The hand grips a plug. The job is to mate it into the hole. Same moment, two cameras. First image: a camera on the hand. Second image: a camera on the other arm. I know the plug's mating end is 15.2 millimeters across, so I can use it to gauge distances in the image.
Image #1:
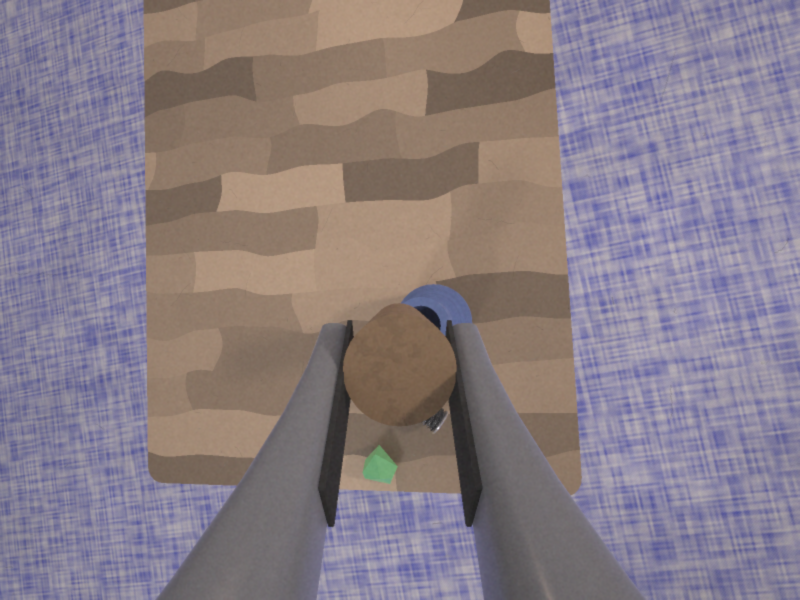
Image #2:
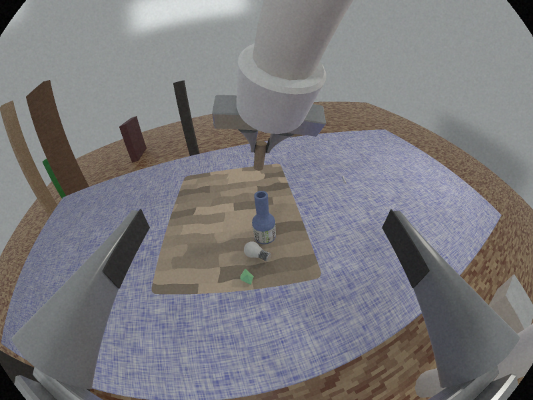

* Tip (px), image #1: (398, 331)
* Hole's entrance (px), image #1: (420, 325)
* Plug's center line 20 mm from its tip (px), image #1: (399, 344)
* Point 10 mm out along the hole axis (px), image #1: (417, 326)
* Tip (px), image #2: (258, 167)
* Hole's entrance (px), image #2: (260, 194)
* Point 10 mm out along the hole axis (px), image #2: (260, 190)
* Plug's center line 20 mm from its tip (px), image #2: (259, 156)
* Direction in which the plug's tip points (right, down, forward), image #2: [-0.12, 0.72, 0.69]
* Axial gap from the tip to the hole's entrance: 51.0 mm
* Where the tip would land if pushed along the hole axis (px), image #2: (260, 194)
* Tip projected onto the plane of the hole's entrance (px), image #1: (420, 325)
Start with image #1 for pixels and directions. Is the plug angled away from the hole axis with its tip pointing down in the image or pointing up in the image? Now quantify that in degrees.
5° up
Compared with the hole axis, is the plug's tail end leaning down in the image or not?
Yes
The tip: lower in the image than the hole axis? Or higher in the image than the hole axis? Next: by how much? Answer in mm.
0.1 mm lower
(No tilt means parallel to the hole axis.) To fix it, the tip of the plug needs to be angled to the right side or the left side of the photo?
It needs to be angled to the right side.
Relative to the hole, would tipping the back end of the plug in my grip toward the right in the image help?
No
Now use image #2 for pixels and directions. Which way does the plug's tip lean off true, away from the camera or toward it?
Away
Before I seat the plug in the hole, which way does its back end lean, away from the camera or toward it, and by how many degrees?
Toward the camera, by 5 degrees.
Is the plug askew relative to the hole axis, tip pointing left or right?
Left
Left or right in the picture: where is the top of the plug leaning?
Right
